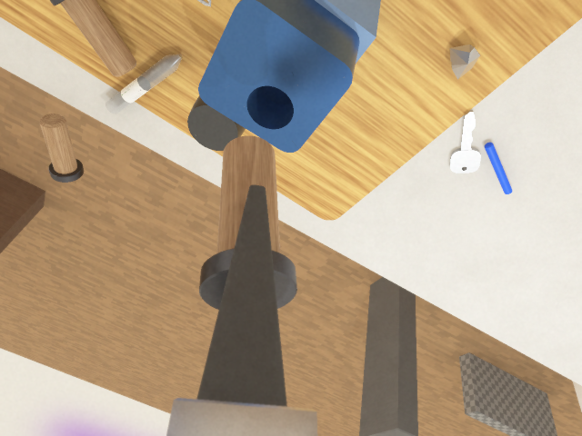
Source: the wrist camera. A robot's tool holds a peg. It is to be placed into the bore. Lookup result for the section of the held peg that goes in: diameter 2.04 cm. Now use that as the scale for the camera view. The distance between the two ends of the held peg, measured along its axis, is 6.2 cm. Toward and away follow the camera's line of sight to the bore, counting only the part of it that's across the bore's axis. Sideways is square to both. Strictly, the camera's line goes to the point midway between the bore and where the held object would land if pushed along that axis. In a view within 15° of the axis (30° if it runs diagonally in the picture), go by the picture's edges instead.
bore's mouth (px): (270,108)
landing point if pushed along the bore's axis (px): (269,108)
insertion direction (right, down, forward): [0.20, -0.70, 0.69]
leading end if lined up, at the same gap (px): (250,152)
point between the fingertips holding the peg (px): (250,221)
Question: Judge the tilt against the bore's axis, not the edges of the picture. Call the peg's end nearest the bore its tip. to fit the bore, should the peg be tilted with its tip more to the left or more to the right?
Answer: right
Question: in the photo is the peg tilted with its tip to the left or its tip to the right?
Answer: left
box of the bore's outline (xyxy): [246, 85, 293, 129]
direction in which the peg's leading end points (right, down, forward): [-0.06, -0.79, 0.61]
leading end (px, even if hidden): (249,152)
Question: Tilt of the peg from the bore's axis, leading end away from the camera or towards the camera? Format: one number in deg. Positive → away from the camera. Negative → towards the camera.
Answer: -0.2
